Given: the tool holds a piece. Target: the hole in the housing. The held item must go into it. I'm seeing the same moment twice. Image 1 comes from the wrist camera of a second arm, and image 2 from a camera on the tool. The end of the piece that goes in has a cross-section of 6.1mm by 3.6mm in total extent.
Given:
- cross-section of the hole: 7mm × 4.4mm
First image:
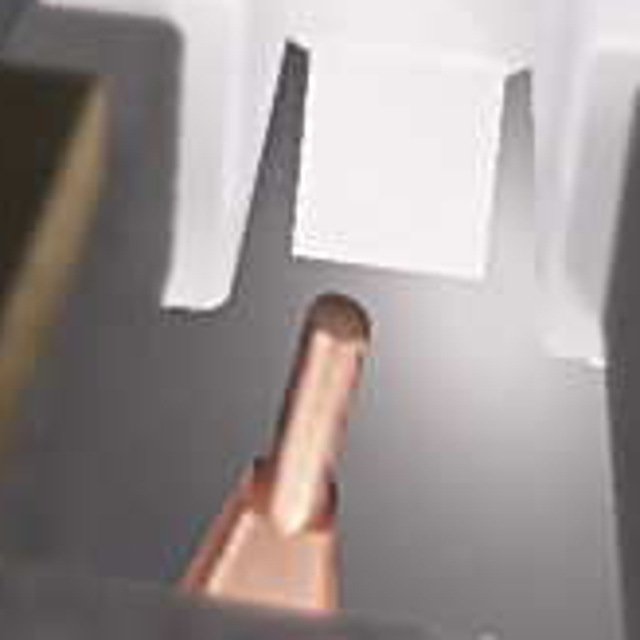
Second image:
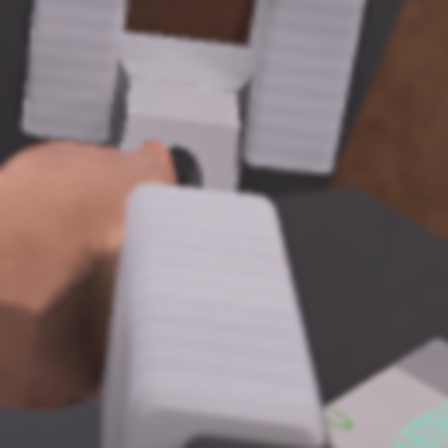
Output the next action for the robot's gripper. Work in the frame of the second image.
Tilt the piece's tail end 9 deg right and 8 deg away from the camera, pivoting on its leading end. Move the piece 2.0 mm right and 2.8 mm away from the camera. Then push it straight in.
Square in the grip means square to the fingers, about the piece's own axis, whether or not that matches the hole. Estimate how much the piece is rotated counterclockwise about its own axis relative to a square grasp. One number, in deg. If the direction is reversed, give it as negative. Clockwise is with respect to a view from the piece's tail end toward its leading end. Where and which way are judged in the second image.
-1
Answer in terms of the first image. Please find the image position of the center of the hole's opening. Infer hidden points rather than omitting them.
[393, 209]
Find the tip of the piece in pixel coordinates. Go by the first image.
[340, 317]
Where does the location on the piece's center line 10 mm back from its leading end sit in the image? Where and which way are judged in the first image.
[292, 492]
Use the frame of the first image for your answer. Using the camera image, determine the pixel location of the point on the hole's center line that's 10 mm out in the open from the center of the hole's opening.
[376, 378]
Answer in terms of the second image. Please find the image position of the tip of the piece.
[151, 173]
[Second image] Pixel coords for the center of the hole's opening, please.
[174, 185]
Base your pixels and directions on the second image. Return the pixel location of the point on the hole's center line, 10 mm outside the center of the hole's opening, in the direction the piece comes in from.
[173, 225]
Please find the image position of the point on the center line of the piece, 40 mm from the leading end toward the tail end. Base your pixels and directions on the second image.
[39, 296]
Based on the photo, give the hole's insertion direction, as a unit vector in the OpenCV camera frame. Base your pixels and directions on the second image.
[0.18, -0.27, 0.95]
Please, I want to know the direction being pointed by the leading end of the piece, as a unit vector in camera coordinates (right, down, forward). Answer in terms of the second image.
[0.33, -0.13, 0.94]
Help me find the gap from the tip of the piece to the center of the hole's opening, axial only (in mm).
5.2 mm
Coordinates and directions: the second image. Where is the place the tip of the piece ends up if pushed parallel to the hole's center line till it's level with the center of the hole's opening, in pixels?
[152, 154]
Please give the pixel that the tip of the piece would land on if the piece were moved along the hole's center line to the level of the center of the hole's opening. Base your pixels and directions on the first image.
[348, 227]
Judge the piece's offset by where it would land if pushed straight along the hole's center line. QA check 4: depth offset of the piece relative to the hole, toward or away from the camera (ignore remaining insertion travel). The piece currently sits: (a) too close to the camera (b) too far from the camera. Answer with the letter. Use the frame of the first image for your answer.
a
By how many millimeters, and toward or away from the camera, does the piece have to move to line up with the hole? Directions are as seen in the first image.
2.5 mm away from the camera.
